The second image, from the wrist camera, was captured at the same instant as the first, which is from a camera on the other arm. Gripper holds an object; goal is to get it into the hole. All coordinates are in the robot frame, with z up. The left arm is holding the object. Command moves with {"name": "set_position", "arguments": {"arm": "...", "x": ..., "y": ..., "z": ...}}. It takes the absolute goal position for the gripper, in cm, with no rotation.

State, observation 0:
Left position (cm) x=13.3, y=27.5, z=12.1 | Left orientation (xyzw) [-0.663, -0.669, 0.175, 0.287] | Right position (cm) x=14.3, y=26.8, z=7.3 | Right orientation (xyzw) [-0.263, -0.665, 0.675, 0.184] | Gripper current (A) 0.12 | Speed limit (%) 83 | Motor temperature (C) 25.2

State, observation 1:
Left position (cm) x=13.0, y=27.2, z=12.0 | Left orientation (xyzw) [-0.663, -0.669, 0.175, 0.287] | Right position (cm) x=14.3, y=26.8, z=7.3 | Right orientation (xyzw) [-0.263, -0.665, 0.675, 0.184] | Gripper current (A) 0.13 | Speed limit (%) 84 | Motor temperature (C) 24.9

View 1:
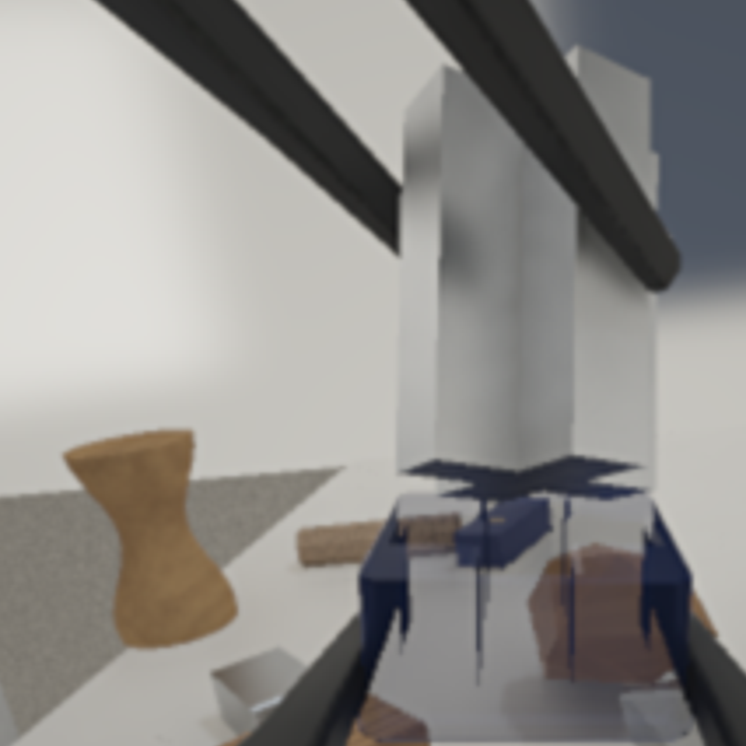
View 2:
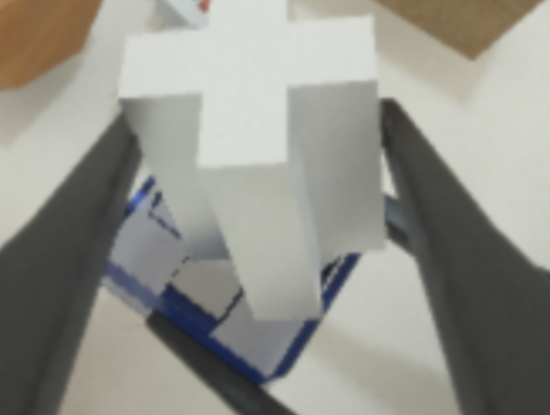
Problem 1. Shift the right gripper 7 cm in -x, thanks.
{"name": "set_position", "arguments": {"arm": "right", "x": 7.3, "y": 26.8, "z": 7.3}}
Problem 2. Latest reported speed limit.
84%
